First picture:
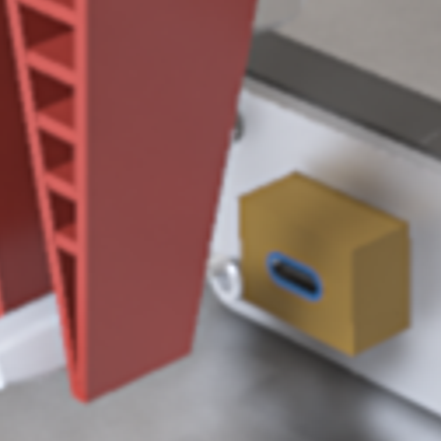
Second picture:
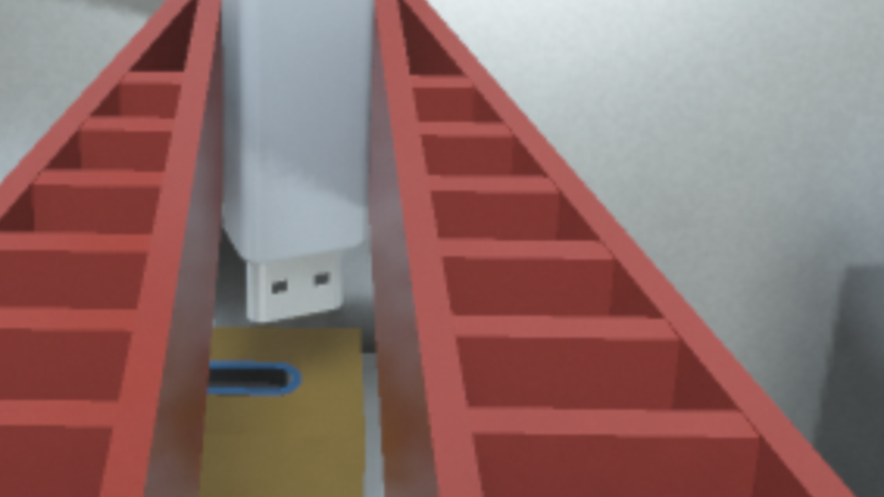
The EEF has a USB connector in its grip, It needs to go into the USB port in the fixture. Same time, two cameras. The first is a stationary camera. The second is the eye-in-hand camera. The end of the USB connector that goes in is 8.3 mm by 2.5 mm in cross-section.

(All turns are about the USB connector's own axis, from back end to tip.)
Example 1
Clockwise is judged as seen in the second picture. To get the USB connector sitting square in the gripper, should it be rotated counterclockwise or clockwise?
clockwise
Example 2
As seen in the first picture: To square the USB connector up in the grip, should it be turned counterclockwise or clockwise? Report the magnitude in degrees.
clockwise, 20°
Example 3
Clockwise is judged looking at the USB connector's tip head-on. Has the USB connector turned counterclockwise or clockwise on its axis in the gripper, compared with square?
clockwise
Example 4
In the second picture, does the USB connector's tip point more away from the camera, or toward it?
away
